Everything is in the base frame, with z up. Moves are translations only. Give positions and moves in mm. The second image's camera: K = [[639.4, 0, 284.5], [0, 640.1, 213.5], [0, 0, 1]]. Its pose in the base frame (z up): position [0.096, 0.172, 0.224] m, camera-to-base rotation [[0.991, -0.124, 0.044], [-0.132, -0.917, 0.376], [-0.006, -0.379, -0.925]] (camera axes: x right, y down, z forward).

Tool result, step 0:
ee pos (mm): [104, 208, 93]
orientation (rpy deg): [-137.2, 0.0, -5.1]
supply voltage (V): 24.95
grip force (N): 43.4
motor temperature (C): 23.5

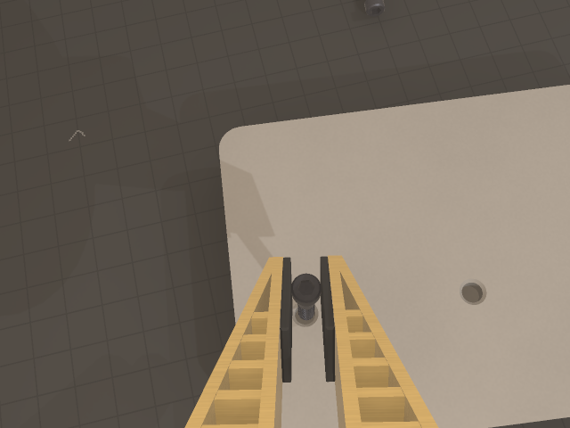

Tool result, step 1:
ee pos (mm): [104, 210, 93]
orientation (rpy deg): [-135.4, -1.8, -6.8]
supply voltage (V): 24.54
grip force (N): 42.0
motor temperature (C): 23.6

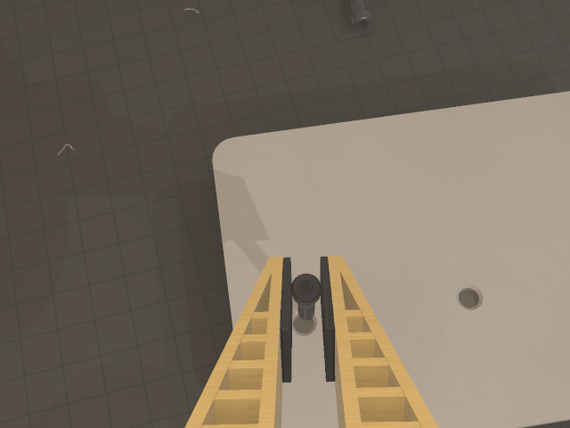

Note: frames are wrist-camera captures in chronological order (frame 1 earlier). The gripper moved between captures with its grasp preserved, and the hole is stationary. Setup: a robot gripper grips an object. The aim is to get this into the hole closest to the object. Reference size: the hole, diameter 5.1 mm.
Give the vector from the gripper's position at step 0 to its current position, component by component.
[0, 2, 0]
